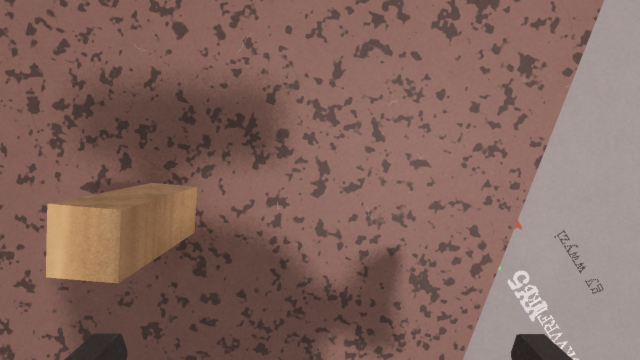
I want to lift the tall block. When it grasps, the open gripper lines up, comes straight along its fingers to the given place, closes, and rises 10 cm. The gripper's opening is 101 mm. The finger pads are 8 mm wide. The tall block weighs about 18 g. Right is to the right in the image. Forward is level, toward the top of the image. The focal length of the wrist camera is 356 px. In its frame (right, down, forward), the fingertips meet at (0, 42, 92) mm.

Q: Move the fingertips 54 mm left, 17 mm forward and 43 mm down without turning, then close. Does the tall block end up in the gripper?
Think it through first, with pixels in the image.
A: Open fingertips: (40, 237) and (309, 237)
Their height above the table: 36 mm
Way in: clear.
The fingers overlap it by 29 mm from their tips.
Width at the pads: 26 mm
Once gripped, the pads press on it head-on.
Weight: about 18 g
Center of mass: (138, 221)
The pads can hold that.
Answer: Yes.
